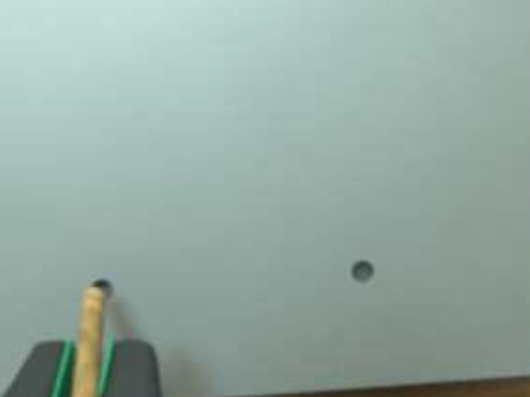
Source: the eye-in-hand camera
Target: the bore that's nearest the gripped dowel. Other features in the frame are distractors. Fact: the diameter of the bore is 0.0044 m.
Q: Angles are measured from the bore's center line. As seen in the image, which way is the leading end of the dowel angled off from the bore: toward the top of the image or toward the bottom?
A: top
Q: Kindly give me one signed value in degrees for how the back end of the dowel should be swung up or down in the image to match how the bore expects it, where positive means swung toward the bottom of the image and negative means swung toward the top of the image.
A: -15°
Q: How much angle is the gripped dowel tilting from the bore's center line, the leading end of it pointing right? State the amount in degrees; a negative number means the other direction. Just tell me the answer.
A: -5
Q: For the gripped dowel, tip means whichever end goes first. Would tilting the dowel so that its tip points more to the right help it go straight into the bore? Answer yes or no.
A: yes
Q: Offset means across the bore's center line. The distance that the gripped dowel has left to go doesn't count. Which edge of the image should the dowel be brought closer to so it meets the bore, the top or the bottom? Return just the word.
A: bottom
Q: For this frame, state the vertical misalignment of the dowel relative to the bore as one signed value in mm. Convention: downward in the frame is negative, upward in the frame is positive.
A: +1 mm
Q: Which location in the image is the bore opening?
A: (102, 290)
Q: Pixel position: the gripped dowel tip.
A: (94, 297)
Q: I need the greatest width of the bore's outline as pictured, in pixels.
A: 22
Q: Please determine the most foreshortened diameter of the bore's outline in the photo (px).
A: 21
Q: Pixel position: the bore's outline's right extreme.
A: (113, 289)
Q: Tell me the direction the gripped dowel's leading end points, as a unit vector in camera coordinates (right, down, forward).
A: [-0.22, -0.55, 0.80]
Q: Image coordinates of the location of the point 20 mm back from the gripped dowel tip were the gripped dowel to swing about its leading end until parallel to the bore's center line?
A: (75, 325)
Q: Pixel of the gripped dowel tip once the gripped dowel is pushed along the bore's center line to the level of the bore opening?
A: (104, 283)
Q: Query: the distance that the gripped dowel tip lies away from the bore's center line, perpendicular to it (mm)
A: 1
